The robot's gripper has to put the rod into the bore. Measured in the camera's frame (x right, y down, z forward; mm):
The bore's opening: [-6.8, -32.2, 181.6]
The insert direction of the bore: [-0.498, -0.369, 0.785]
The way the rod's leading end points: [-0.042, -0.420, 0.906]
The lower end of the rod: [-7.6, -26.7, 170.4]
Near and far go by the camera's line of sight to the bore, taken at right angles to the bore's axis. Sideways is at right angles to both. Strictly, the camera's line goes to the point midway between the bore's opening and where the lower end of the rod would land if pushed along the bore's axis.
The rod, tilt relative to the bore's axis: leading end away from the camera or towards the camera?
Away

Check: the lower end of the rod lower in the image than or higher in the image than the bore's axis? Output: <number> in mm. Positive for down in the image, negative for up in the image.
4

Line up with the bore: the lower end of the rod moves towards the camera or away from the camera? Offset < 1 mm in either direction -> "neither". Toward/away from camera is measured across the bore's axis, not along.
Away

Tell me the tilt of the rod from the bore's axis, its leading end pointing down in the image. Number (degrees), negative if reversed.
-13.6
